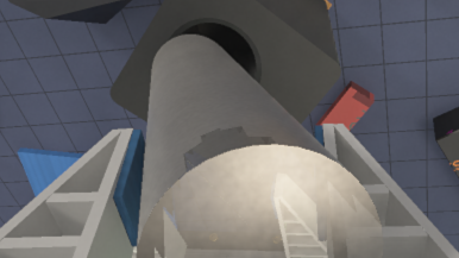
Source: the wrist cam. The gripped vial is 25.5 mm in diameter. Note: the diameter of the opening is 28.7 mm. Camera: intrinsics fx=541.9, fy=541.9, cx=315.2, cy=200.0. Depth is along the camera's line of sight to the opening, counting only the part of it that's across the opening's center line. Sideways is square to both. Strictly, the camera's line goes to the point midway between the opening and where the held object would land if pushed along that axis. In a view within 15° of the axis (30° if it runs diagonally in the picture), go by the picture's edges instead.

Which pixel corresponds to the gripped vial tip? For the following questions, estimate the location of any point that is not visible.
[192, 75]

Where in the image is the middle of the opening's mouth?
[212, 67]

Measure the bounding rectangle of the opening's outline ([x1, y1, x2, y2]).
[169, 24, 255, 107]

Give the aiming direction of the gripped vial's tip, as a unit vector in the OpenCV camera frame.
[-0.26, -0.35, 0.90]

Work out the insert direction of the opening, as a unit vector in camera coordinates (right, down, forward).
[-0.04, -0.55, 0.83]

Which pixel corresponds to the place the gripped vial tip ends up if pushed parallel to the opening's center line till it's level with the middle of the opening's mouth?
[195, 68]

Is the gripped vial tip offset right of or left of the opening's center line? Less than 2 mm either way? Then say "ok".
Left

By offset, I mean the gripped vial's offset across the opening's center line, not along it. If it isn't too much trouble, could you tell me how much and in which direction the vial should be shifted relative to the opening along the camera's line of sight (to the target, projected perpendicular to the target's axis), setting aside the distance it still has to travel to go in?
2.6 mm toward the camera

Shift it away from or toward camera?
Toward

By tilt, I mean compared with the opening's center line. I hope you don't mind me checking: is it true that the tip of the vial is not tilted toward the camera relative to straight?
Yes

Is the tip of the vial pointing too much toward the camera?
No

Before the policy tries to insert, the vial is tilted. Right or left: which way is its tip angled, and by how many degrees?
Left, 7 degrees

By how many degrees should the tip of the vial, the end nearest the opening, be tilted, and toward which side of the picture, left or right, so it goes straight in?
7° to the right
